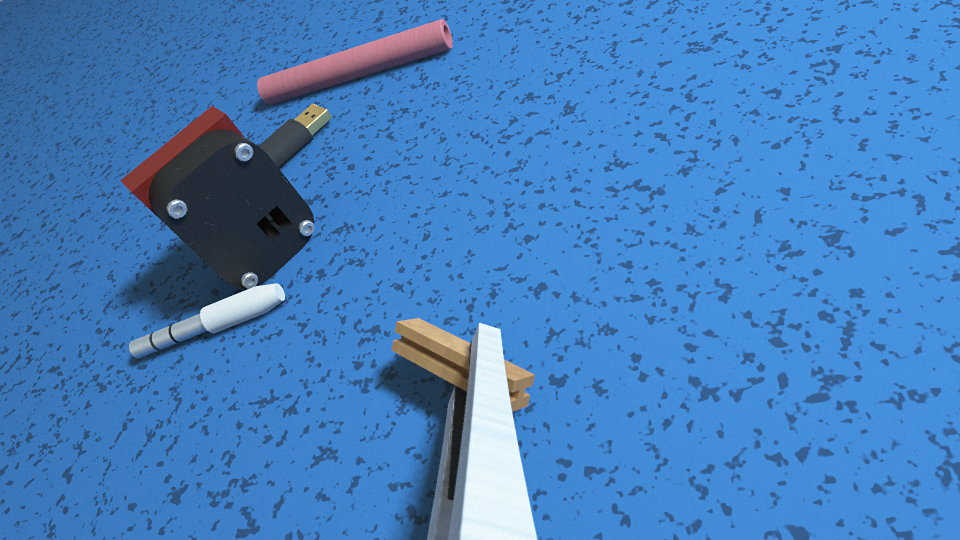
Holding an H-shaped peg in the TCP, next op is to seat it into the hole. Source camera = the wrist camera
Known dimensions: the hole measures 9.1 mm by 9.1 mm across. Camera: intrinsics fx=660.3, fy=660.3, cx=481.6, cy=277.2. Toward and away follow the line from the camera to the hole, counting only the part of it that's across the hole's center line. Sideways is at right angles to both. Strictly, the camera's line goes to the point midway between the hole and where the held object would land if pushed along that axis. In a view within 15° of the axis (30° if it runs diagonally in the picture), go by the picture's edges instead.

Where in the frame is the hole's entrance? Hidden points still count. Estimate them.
(274, 223)
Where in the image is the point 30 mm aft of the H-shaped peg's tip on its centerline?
(491, 378)
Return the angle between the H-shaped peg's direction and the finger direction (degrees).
48°
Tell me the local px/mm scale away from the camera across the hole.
2.6
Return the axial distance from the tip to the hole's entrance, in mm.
77 mm
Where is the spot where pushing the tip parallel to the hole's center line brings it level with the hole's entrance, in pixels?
(273, 231)
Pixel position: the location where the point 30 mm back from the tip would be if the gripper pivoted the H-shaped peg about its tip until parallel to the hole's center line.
(479, 392)
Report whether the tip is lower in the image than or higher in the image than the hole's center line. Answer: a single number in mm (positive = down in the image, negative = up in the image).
2
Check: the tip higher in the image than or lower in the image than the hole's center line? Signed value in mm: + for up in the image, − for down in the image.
-2
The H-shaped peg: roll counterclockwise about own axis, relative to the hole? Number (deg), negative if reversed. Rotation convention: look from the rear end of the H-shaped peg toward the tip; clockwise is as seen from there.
42
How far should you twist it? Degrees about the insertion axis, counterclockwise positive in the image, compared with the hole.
-42
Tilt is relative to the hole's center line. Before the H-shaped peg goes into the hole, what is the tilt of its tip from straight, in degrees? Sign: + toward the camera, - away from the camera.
+2°
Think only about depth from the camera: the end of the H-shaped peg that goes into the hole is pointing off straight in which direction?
Toward the camera
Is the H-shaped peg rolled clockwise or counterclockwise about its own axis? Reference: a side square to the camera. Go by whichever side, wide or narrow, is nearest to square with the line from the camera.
counterclockwise
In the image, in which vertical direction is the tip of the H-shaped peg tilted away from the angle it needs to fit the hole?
Down
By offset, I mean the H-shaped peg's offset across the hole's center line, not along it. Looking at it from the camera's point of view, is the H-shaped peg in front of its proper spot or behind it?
behind
